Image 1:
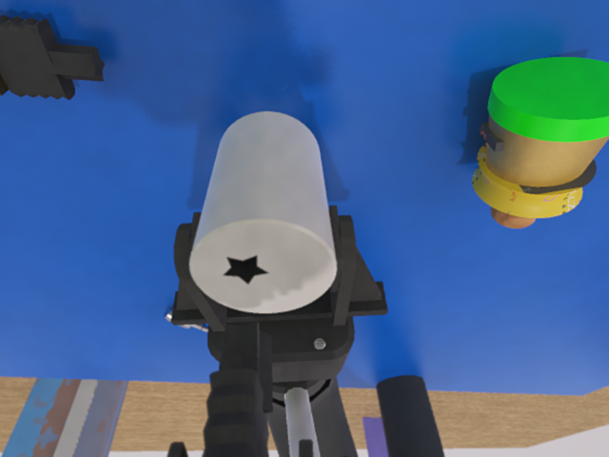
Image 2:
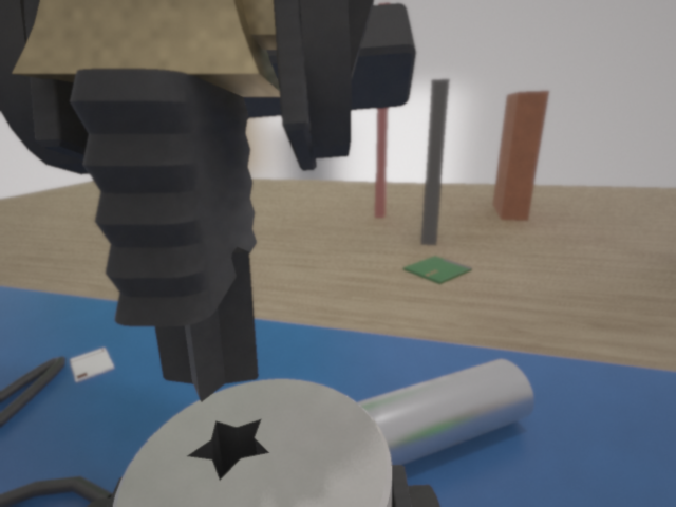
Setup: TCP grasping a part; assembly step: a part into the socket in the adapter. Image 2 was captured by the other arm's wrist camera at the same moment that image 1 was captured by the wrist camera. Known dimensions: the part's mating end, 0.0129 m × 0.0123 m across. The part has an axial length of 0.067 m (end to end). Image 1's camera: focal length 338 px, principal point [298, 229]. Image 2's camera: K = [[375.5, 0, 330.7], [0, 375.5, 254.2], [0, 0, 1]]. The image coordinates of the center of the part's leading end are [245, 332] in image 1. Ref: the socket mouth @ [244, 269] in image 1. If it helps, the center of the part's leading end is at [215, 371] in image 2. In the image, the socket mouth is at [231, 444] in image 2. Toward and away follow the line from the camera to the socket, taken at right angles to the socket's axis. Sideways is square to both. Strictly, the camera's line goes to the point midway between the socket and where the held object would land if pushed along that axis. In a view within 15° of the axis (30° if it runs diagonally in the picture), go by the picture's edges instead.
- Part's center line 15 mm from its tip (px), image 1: [242, 395]
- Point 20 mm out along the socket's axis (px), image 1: [238, 335]
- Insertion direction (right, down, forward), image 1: [-0.03, -0.70, 0.72]
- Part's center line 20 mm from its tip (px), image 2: [199, 234]
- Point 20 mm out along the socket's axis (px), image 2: [215, 336]
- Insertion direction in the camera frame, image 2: [0.04, 0.96, 0.29]
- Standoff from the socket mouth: 17 mm
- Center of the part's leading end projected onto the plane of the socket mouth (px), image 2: [229, 466]
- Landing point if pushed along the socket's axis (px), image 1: [250, 279]

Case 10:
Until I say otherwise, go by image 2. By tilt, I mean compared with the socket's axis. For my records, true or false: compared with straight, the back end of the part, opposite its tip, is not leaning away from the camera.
True

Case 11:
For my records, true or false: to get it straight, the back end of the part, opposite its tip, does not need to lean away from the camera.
False

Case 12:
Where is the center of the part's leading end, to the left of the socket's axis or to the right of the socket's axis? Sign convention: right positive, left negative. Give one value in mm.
-1

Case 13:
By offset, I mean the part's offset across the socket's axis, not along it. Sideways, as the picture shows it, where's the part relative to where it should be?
Too far left

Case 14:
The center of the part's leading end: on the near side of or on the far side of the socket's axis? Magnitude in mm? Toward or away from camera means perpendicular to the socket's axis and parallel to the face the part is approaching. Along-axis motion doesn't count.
5 mm to the near side

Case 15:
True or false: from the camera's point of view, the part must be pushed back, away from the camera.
True

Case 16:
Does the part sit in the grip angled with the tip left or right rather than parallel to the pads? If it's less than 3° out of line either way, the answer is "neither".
Left

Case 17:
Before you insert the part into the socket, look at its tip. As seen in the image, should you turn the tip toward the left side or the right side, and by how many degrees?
The right side, 2 degrees

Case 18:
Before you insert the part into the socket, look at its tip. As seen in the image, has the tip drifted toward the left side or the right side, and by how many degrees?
The left side, 2 degrees

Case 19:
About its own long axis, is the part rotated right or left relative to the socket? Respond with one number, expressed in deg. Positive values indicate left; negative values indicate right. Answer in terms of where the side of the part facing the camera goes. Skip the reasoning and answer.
0
